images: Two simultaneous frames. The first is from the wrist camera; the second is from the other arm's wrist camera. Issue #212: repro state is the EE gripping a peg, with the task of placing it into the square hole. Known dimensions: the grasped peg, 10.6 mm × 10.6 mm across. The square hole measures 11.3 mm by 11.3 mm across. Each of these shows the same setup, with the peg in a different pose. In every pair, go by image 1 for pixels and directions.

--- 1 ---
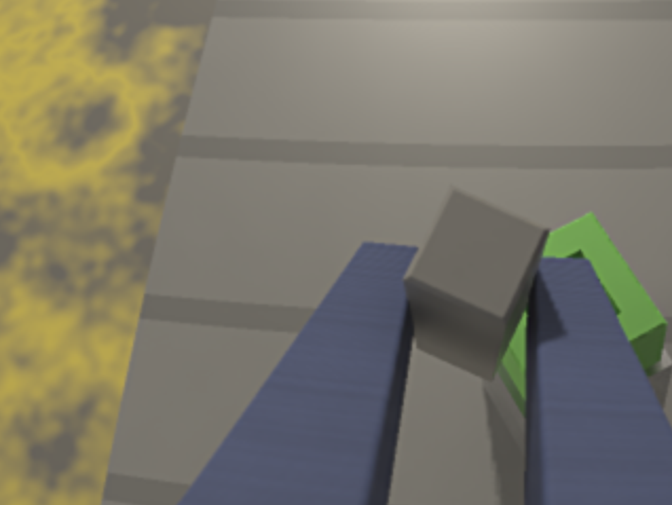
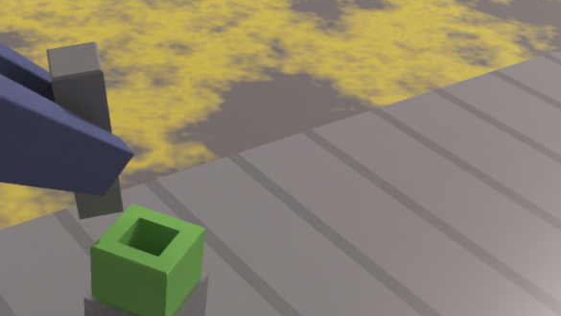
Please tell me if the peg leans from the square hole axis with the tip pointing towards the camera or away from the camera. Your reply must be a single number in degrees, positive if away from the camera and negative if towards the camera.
12
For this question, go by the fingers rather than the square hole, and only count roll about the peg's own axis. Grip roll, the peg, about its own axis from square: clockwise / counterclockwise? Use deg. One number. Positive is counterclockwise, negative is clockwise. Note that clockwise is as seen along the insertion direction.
-20
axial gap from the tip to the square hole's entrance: 5.4 mm

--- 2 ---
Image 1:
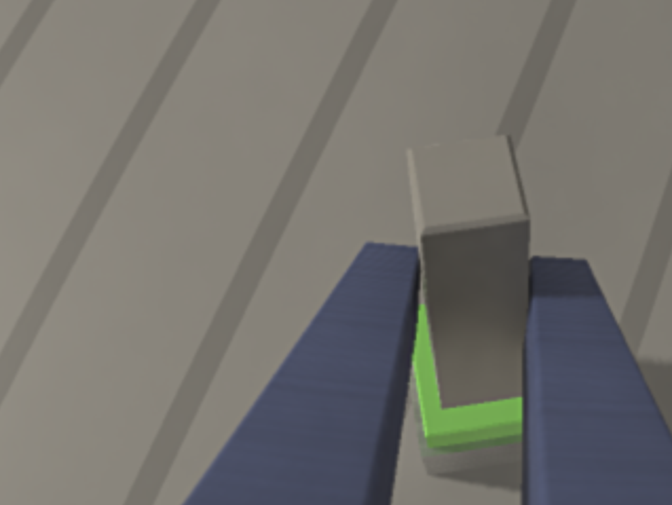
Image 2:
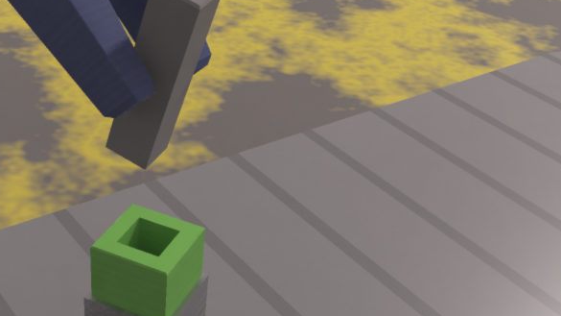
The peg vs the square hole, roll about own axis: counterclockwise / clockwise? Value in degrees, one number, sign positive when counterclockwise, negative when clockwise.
0
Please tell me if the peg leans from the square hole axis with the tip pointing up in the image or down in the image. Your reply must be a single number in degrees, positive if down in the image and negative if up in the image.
15
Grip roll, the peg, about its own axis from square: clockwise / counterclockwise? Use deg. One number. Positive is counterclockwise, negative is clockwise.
13
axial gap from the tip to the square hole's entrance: 22.0 mm

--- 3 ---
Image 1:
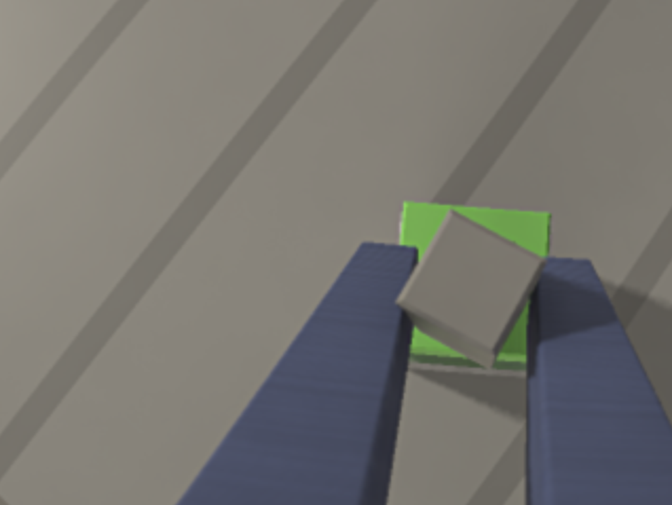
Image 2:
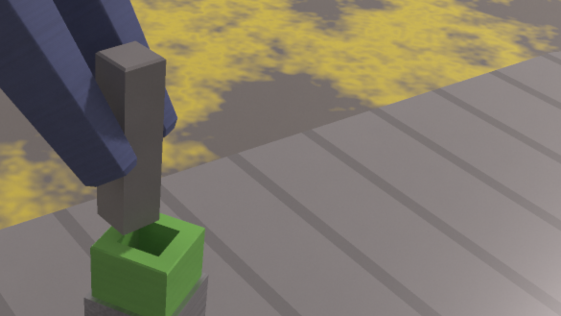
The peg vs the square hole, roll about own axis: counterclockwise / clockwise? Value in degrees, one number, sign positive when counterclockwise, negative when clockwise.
-24
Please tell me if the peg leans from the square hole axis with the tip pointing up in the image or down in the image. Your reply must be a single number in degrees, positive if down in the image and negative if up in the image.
0
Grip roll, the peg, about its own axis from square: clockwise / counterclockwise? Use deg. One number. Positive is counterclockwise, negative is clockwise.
-24
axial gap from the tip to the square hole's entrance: 3.8 mm

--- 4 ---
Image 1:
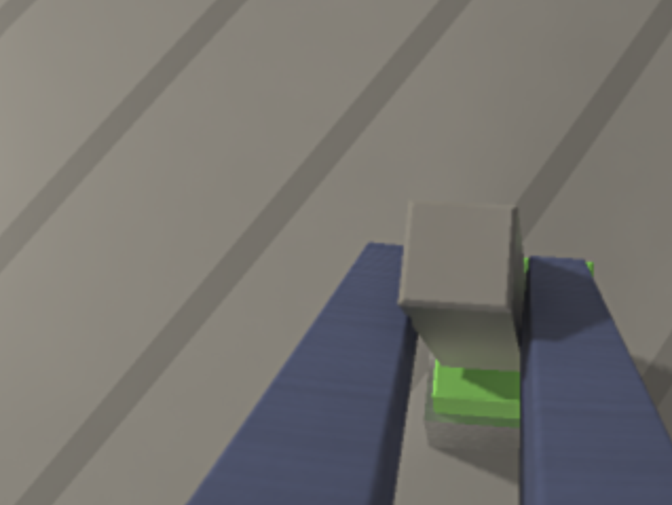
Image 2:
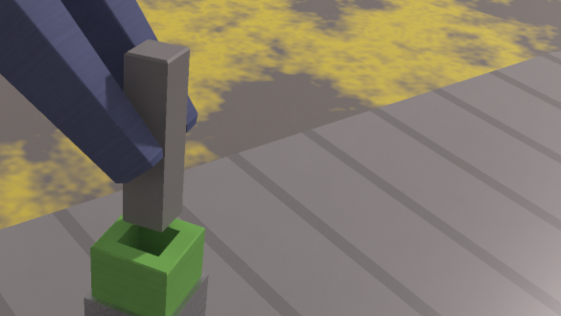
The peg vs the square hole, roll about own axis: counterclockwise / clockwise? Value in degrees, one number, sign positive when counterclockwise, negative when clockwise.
0
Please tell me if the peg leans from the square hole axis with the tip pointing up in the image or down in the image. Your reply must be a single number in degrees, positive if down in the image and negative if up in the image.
-2
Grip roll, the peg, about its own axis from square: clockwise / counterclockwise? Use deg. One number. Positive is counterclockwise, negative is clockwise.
0
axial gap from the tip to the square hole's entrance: 2.5 mm

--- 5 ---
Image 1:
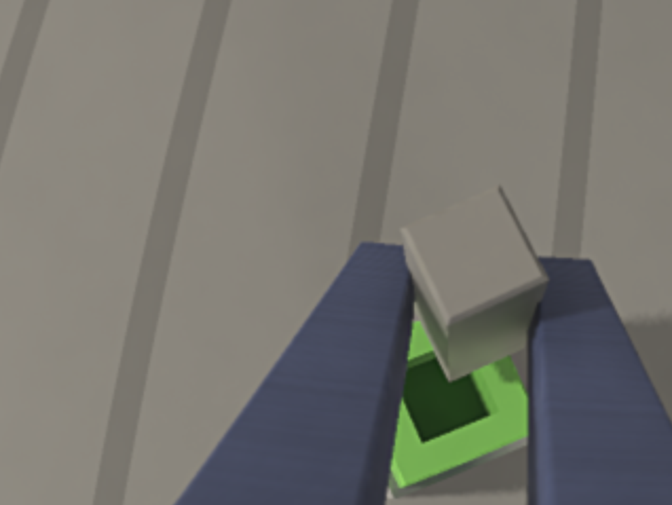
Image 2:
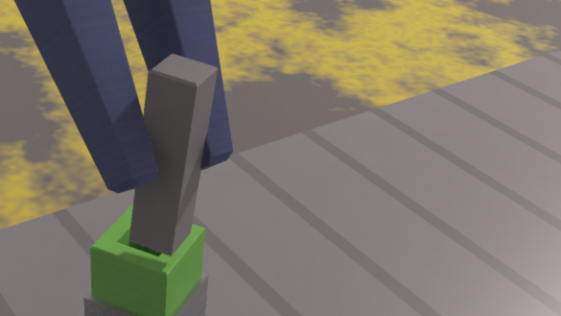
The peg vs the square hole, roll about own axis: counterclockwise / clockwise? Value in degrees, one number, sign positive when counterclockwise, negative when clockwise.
2
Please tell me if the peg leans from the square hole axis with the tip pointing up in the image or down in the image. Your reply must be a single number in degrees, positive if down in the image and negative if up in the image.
2
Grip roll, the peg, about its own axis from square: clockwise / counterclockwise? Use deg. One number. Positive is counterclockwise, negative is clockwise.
30
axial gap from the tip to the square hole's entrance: 5.5 mm
